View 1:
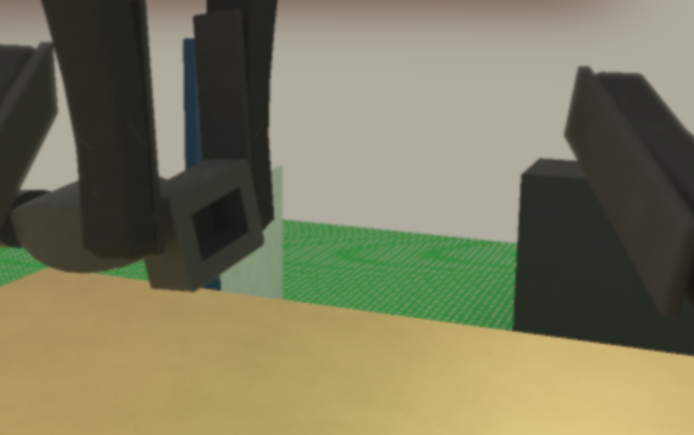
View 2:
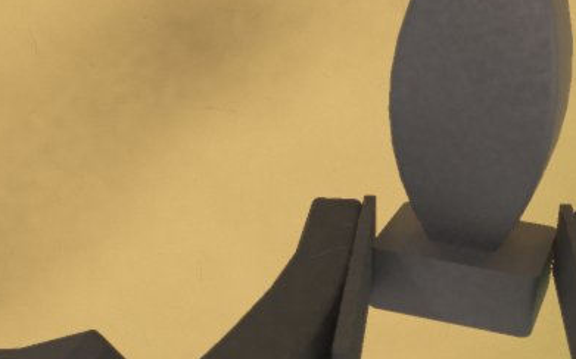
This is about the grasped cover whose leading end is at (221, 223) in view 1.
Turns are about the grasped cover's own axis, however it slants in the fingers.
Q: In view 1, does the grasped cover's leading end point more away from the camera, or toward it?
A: Toward
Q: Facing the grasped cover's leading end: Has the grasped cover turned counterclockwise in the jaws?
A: Yes
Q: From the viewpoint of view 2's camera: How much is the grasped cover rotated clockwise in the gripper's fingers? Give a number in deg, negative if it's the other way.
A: +15
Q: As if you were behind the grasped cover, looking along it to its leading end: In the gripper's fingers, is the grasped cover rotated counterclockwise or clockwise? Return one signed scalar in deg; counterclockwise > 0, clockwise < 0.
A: -15
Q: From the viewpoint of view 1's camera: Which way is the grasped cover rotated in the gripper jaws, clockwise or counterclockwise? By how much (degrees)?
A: 15 degrees counterclockwise
